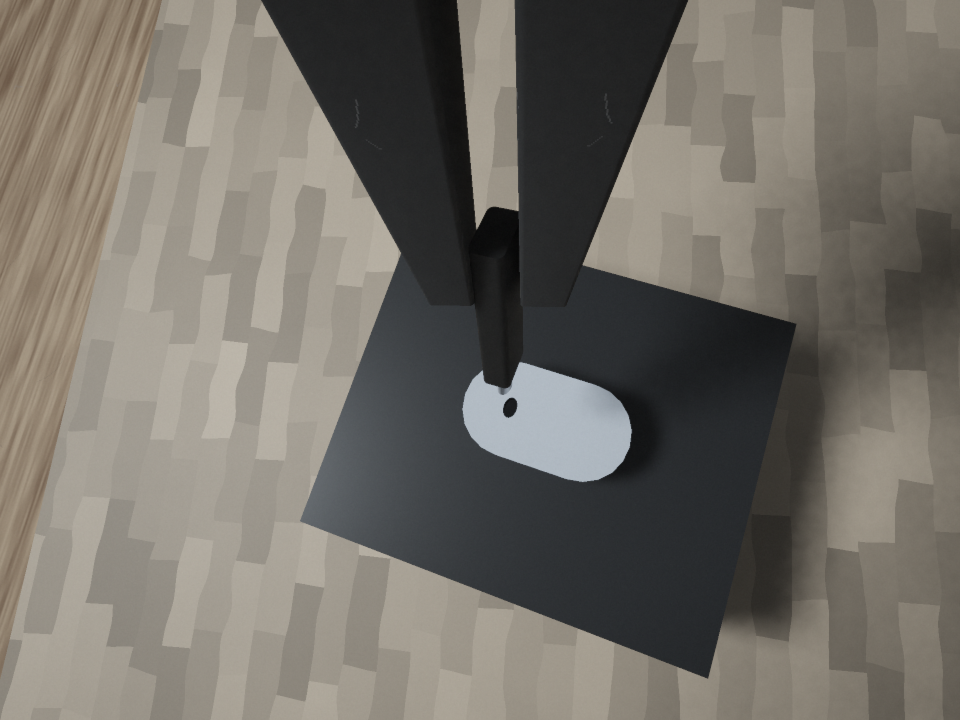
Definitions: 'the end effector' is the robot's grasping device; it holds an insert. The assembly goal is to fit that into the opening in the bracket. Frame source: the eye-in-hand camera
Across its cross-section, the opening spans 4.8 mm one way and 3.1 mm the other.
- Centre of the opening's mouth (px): x=510, y=407
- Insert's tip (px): x=504, y=385
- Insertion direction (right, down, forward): [0.11, 0.20, 0.97]
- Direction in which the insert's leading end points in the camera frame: [0.07, 0.55, 0.83]
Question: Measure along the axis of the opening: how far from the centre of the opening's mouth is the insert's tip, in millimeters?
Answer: Can't tell exactly from nearly end-on: roughly 14 to 28 mm. A look from the side would help.
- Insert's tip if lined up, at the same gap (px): x=502, y=392
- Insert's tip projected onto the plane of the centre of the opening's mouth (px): x=511, y=402
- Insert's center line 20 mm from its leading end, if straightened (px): x=496, y=364
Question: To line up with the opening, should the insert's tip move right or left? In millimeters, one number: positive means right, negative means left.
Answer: 0
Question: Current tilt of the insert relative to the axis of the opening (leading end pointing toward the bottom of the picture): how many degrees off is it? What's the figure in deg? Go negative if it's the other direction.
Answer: +22
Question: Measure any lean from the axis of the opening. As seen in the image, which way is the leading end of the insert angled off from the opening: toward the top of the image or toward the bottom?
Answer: bottom
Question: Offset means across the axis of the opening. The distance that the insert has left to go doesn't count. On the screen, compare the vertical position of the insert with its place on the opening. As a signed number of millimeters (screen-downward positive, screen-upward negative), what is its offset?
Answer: -1 mm
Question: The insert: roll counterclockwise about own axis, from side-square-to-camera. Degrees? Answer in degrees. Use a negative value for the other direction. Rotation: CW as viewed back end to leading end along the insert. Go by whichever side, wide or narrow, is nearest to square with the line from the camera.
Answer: -22
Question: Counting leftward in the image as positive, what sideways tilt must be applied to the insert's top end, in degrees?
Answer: 2°
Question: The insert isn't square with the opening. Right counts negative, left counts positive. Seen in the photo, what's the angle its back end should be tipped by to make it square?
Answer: 2°
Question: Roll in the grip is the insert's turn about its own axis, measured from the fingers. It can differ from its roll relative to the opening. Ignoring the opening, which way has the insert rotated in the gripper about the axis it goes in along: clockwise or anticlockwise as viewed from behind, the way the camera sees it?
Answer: clockwise
